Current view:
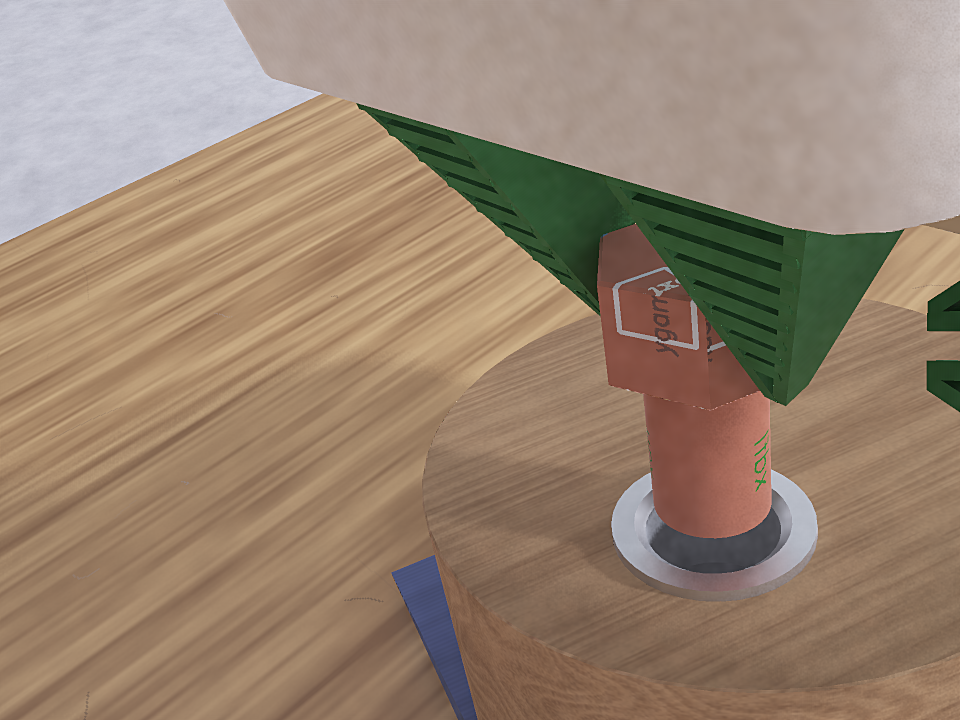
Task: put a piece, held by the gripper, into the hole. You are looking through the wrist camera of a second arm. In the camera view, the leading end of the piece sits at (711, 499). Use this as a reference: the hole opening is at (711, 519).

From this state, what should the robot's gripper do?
It's lined up and straight, so push it straight in.
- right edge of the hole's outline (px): (780, 517)
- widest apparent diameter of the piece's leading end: 118 px
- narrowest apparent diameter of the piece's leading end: 74 px
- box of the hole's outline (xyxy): [645, 477, 780, 565]
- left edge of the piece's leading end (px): (653, 501)
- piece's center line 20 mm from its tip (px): (705, 390)
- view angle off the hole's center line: 49.2 deg
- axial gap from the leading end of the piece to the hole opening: 3.8 mm
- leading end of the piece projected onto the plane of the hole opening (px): (712, 518)
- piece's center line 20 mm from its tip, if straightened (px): (704, 391)
